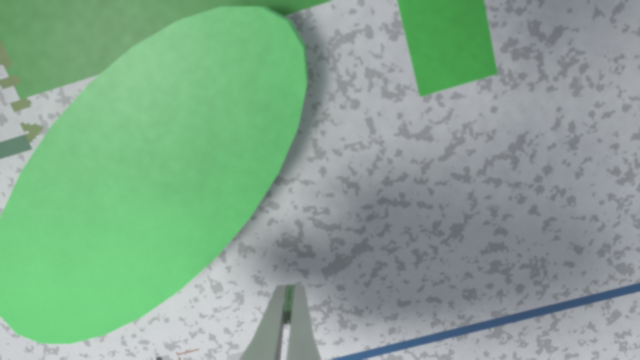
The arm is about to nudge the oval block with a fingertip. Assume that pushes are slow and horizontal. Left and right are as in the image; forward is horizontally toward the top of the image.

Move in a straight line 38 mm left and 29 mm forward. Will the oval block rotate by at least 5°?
No.

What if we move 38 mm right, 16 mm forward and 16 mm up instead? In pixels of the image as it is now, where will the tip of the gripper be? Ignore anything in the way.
[423, 271]
